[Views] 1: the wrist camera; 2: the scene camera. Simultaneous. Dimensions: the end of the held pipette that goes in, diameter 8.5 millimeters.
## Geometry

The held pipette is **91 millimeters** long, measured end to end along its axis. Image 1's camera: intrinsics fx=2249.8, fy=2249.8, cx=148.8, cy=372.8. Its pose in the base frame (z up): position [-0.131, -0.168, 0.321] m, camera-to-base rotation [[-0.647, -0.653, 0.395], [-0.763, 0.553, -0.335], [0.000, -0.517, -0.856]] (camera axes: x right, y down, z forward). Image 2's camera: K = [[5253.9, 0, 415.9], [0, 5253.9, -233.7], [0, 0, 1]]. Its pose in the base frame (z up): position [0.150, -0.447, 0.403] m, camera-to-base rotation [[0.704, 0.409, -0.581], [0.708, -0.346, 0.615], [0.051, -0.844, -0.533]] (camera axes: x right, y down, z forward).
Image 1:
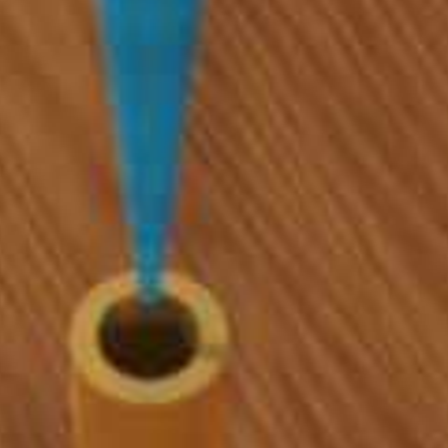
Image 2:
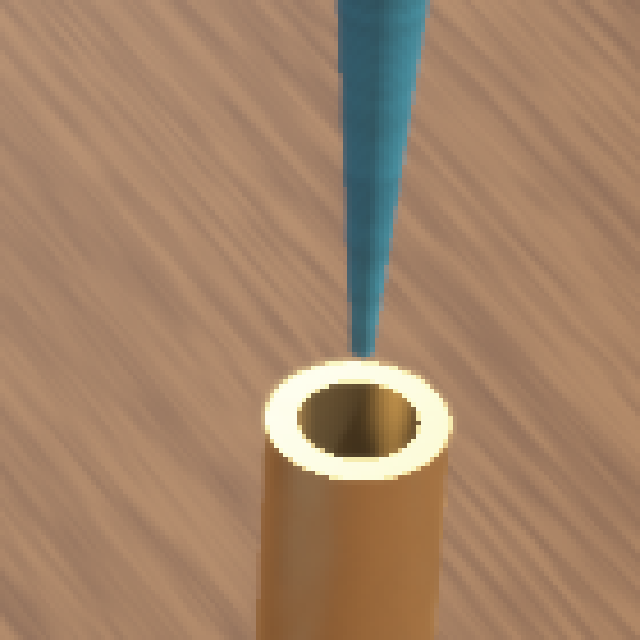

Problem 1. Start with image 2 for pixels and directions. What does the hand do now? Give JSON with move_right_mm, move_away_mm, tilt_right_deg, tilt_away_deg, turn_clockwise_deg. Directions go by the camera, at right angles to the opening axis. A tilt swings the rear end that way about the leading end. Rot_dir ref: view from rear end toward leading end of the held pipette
{"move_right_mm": 0.0, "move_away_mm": 0.0, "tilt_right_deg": 0, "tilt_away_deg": 0, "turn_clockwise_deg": 0}
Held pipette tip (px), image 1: (148, 293)
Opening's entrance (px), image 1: (149, 335)
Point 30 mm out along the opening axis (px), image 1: (149, 116)
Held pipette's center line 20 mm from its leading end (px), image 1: (149, 145)
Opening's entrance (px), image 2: (357, 420)
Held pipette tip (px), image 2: (362, 350)
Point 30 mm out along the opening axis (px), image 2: (377, 83)
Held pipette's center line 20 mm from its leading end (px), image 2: (375, 125)
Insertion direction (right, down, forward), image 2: [-0.05, 0.84, 0.53]
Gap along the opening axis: 6.4 mm
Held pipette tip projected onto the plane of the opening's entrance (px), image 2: (358, 420)
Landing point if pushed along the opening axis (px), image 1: (148, 335)
